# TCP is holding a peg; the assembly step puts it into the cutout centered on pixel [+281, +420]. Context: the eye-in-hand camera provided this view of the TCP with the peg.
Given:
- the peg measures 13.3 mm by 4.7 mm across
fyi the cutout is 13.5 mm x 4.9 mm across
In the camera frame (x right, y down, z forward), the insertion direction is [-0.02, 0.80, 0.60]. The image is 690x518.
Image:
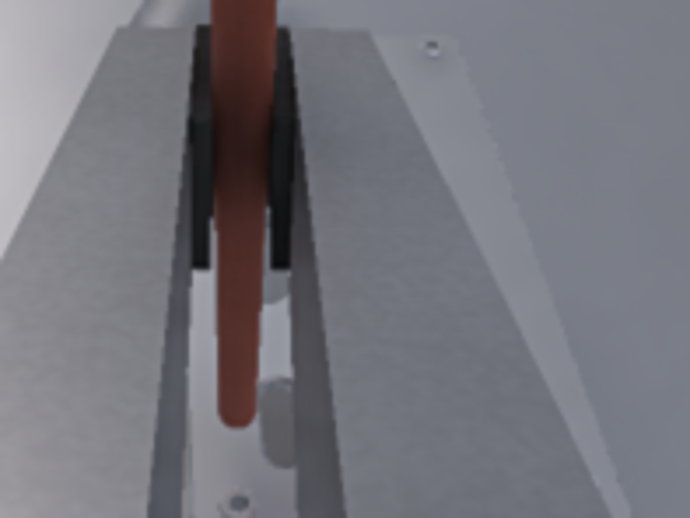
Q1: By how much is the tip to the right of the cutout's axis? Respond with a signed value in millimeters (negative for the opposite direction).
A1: -6
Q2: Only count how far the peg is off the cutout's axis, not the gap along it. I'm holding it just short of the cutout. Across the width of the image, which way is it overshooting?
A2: To the left.
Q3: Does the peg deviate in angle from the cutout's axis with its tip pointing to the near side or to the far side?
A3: far side
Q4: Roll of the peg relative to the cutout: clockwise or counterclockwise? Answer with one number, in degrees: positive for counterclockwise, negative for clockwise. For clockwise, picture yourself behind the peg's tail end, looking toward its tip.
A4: -4
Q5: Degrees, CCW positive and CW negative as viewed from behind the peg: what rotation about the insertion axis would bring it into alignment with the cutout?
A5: 4°
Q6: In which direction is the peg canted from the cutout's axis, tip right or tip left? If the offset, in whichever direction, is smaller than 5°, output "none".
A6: none
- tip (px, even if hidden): [237, 378]
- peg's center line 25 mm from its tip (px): [238, 285]
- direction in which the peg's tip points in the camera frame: [-0.01, 0.58, 0.81]
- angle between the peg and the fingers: 66°
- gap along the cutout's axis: 7 mm
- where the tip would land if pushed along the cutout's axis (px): [236, 415]
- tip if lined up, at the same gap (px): [283, 383]
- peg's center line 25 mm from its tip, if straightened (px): [240, 228]
